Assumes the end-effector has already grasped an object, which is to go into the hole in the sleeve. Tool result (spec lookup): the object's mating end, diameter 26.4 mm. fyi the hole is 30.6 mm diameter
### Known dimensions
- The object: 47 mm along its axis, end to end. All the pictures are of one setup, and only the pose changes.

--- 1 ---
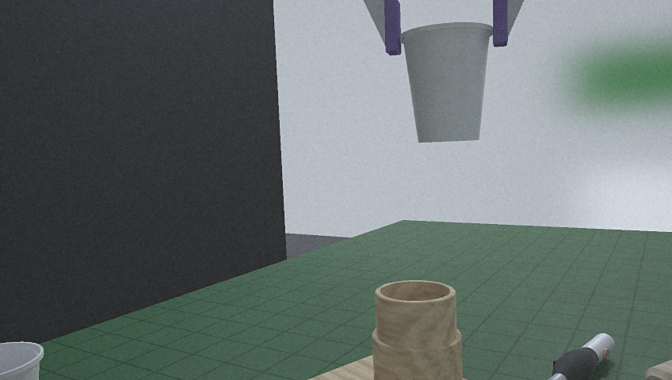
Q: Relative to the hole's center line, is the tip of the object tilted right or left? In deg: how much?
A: 0.1° right
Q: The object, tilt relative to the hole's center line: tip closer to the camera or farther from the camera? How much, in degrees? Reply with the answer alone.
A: 0.6° closer
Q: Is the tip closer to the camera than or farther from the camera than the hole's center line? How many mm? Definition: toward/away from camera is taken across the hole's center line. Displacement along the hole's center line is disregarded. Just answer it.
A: 9.4 mm farther
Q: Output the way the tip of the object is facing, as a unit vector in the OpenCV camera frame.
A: [0.04, 1.00, 0.08]

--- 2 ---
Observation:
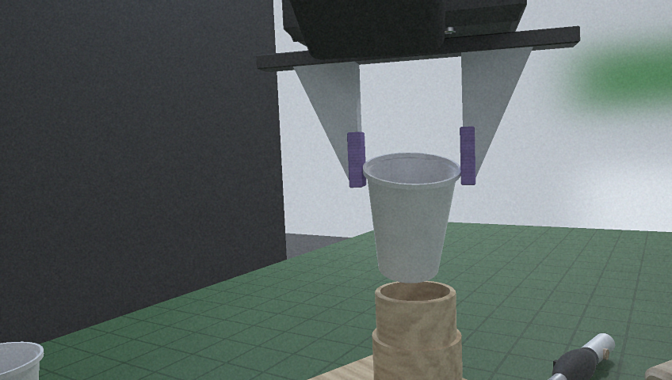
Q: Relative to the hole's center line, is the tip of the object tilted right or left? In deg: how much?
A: 3.3° left
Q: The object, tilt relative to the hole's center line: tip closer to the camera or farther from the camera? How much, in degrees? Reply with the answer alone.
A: 16.5° farther
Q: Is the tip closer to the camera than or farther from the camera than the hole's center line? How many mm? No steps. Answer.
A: 1.5 mm farther
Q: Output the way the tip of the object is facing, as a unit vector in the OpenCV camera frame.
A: [0.02, 0.93, 0.37]

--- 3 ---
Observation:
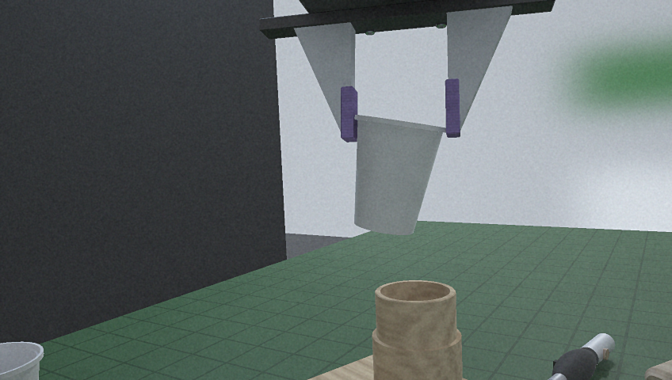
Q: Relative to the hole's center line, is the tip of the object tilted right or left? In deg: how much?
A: 11.1° left
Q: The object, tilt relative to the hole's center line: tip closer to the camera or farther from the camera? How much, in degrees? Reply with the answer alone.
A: 1.4° farther
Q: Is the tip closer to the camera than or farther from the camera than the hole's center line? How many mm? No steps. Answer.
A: 1.6 mm farther
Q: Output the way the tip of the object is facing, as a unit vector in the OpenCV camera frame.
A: [-0.15, 0.98, 0.13]

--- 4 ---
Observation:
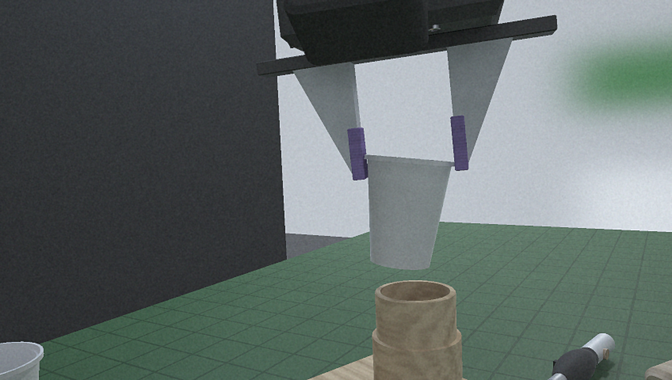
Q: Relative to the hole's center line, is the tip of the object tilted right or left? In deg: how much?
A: 7.1° left
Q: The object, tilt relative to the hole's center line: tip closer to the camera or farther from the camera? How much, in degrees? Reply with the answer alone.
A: 1.6° closer
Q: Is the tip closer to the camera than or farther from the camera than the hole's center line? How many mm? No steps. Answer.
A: 4.1 mm farther
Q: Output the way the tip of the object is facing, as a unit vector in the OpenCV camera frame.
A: [-0.08, 0.99, 0.08]

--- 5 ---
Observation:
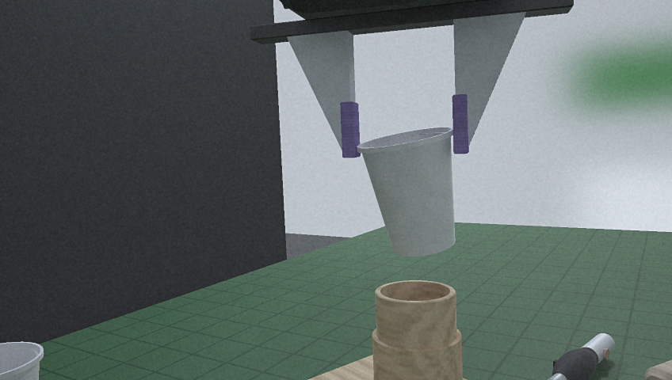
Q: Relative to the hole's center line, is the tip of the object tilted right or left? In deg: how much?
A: 8.1° right
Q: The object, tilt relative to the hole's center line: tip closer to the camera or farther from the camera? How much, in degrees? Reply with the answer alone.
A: 7.2° farther
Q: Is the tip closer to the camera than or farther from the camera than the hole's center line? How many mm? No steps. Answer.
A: 5.4 mm closer
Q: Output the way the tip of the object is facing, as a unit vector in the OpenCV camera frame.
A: [0.20, 0.96, 0.19]

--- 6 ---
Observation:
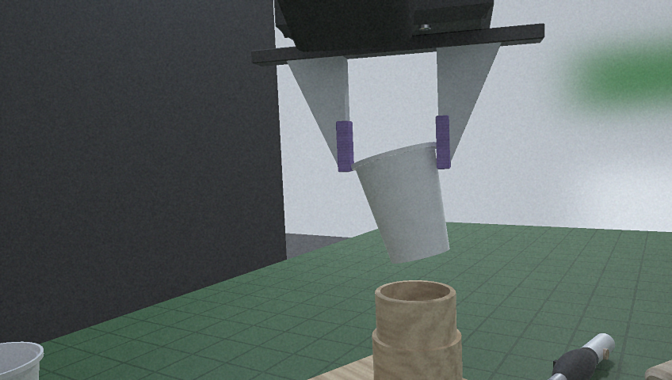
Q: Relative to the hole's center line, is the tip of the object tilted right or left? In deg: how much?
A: 13.0° right
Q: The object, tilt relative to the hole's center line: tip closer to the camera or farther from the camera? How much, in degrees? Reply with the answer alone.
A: 6.6° closer
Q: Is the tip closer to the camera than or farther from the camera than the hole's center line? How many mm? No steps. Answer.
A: 4.5 mm farther
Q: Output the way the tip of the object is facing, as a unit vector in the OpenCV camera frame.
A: [0.25, 0.97, -0.06]

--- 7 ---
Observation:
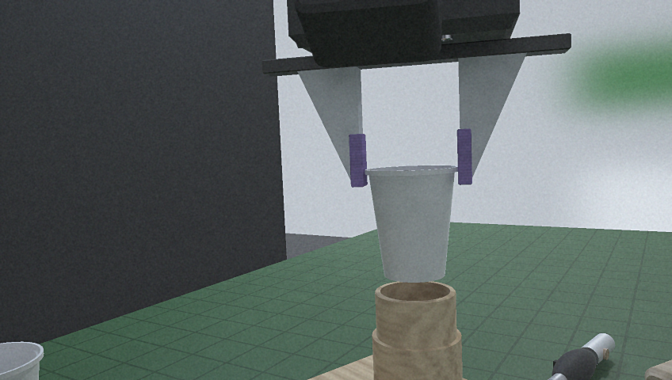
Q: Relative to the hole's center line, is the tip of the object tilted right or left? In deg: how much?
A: 0.0°
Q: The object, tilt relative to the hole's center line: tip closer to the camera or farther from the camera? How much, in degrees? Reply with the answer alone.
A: 0.0°
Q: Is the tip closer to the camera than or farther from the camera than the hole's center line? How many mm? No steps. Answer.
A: 0.0 mm
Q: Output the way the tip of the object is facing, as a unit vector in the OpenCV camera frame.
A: [0.04, 1.00, 0.09]

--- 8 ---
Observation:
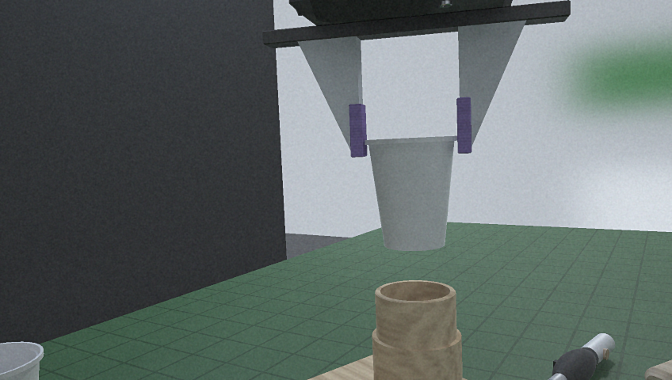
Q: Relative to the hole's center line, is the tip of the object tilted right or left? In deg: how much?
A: 0.1° right
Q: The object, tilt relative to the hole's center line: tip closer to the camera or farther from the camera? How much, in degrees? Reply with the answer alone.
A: 0.0°
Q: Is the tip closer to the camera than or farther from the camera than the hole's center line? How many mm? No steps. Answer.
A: 2.0 mm farther
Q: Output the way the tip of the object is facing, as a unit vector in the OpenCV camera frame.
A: [0.05, 1.00, 0.09]
